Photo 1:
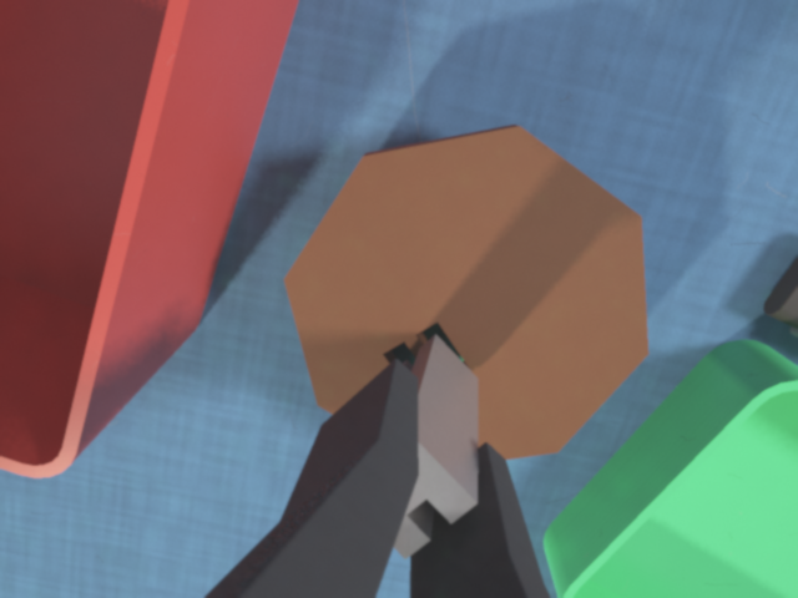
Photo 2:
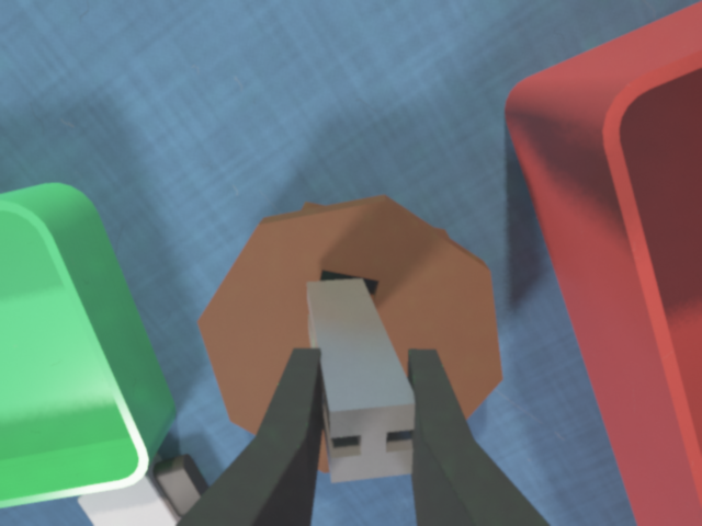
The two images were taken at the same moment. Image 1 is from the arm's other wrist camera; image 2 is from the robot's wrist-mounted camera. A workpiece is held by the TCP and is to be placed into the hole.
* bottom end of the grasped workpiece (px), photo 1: [434, 376]
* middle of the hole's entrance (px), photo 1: [427, 363]
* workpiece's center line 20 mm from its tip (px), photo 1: [426, 409]
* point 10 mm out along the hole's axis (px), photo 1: [428, 383]
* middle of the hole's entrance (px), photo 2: [344, 301]
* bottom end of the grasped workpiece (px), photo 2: [335, 305]
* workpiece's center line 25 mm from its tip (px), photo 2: [349, 355]
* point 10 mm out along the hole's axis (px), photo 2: [343, 318]
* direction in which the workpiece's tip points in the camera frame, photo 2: [-0.15, -0.35, 0.93]
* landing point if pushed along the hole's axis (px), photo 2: [335, 300]
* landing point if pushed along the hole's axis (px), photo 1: [434, 370]
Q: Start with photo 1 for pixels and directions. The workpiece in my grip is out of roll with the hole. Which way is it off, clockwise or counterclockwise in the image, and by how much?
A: Counterclockwise, by 11.5°.
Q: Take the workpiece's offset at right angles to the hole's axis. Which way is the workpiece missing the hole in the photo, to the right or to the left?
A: It's missing it to the right.
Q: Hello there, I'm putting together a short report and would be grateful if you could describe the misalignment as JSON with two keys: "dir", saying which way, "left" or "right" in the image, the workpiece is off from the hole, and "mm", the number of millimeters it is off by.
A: {"dir": "right", "mm": 1}
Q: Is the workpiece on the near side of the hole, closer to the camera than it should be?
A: No
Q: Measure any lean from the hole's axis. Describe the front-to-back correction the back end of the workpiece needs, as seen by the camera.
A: Leaning away from the camera
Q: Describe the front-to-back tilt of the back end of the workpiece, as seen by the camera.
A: Leaning toward the camera
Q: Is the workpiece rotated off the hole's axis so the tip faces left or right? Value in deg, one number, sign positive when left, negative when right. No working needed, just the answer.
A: -5.7
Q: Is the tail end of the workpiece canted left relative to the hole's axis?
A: yes
